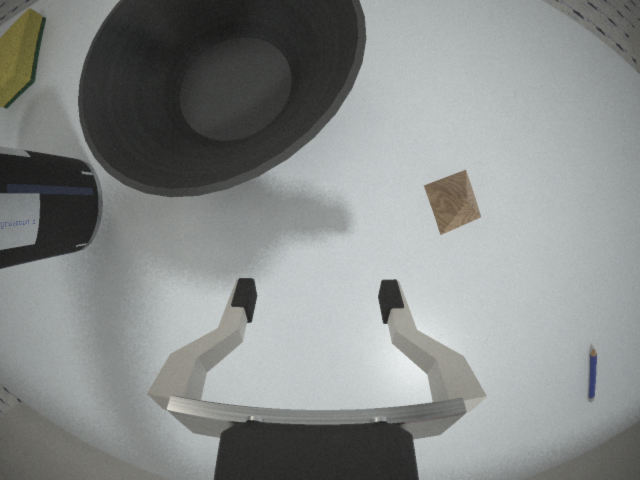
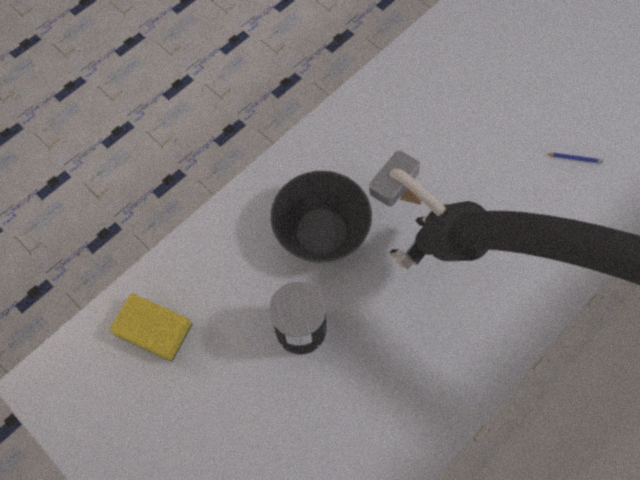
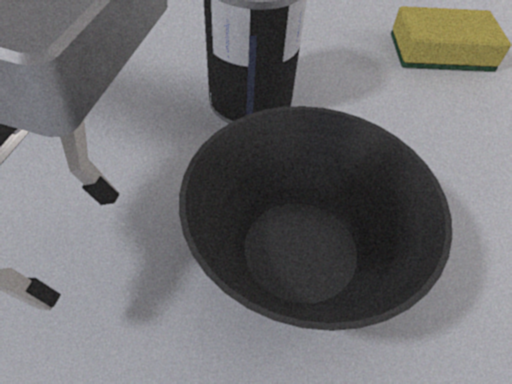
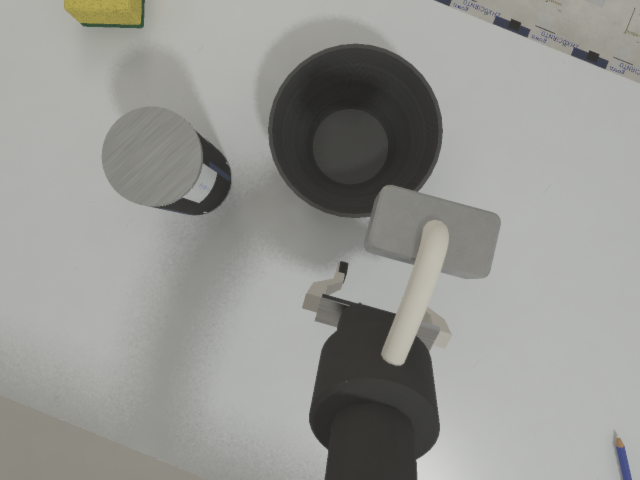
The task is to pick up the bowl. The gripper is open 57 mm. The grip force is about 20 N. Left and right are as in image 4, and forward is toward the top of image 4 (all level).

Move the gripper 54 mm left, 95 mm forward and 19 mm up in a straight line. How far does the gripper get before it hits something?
About 59 mm
